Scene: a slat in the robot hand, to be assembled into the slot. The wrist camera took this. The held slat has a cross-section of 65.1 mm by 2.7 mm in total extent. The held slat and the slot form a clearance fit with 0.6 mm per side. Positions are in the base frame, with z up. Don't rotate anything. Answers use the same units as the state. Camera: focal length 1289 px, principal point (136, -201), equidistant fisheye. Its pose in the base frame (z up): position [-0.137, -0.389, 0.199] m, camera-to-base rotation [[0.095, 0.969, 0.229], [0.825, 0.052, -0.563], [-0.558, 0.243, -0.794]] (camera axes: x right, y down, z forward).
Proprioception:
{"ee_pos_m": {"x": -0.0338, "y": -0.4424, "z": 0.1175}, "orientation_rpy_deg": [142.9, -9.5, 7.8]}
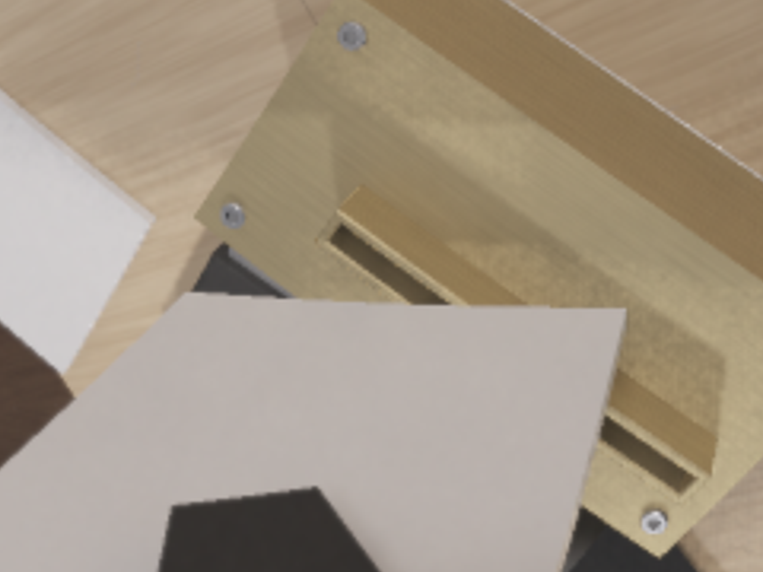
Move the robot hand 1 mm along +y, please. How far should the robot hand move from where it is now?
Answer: {"x": 0.0000, "y": 0.0010, "z": 0.0000}
